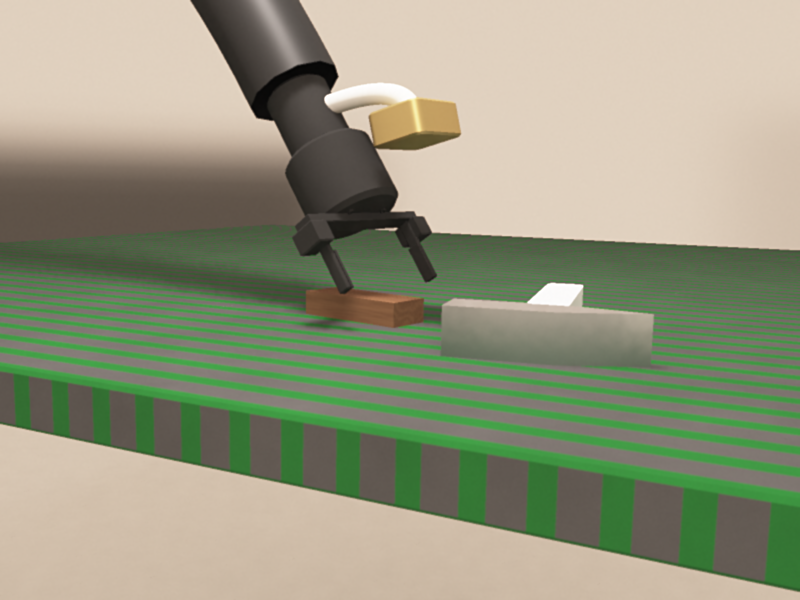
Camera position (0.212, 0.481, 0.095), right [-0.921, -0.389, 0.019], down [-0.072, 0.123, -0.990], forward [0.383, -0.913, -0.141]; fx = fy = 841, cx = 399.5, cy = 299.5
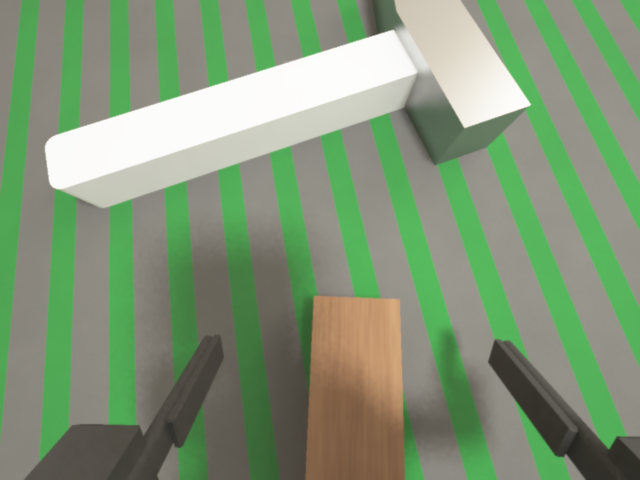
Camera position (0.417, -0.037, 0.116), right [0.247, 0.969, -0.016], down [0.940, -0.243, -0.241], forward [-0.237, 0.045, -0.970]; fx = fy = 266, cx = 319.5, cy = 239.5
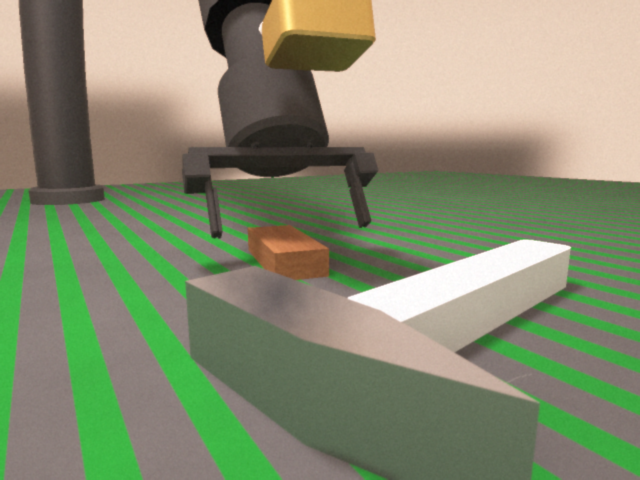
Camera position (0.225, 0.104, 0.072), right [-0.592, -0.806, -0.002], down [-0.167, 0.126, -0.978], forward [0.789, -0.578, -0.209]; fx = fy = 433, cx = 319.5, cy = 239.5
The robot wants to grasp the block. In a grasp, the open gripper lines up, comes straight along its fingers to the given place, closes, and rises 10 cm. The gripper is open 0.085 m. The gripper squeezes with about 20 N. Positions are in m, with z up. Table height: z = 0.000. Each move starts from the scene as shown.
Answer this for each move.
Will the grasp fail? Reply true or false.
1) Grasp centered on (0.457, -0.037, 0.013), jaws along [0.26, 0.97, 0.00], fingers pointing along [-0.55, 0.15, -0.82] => false
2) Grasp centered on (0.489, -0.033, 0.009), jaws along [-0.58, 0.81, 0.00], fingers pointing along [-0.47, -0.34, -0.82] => true
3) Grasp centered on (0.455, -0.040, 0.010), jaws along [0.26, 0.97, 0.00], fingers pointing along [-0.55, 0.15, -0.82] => false
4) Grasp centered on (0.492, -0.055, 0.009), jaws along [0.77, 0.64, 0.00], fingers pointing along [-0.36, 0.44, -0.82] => true
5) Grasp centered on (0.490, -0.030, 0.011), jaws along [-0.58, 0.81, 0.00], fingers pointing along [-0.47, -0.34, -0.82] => true
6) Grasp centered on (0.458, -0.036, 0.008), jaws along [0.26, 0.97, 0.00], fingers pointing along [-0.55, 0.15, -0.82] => false
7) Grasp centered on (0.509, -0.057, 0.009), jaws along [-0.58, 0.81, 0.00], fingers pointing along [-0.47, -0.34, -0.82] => true
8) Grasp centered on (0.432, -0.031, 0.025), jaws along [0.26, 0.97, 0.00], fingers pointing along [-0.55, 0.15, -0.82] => true
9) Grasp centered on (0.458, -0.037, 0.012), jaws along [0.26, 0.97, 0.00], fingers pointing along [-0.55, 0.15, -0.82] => false
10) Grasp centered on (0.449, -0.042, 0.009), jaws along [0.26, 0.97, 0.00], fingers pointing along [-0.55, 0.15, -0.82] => false
